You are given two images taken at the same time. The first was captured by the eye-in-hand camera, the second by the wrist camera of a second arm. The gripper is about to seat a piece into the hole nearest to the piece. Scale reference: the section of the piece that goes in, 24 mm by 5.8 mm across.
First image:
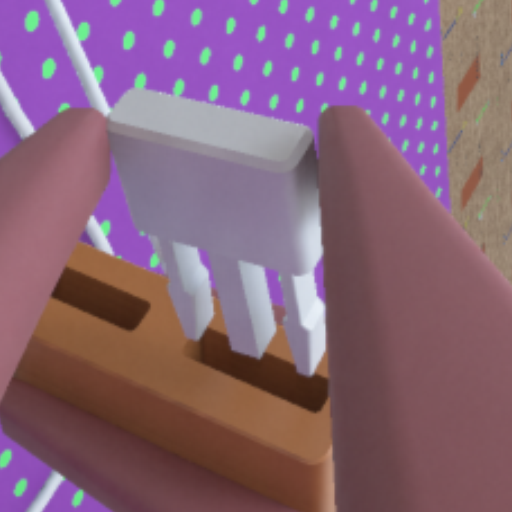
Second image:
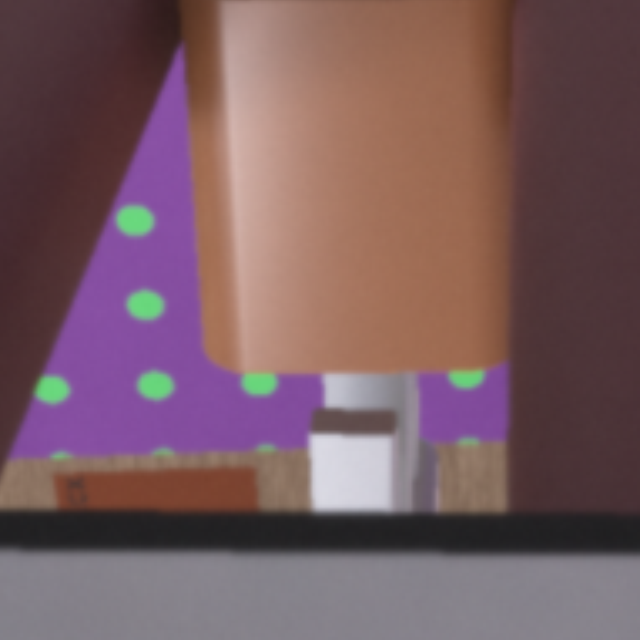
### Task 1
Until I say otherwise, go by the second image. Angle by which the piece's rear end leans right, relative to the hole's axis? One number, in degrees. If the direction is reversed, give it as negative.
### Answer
0
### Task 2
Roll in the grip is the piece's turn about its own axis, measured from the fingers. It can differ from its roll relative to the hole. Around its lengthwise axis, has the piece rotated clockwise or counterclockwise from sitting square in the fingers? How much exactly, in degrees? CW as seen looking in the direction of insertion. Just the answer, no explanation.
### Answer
25 degrees clockwise
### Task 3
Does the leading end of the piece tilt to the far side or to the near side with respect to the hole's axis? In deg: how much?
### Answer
7 degrees to the near side
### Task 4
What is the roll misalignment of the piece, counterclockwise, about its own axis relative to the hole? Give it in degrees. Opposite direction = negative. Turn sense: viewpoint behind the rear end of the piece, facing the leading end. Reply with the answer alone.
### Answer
2
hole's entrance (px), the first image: (257, 367)
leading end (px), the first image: (254, 341)
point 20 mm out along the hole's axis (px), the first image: (252, 293)
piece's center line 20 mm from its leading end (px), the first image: (235, 256)
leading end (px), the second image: (365, 321)
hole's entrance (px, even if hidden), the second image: (358, 228)
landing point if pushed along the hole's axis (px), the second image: (362, 228)
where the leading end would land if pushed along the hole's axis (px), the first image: (256, 369)
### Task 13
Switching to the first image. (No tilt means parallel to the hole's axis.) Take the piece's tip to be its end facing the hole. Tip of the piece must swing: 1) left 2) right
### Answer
1
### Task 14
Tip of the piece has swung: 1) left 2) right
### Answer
2
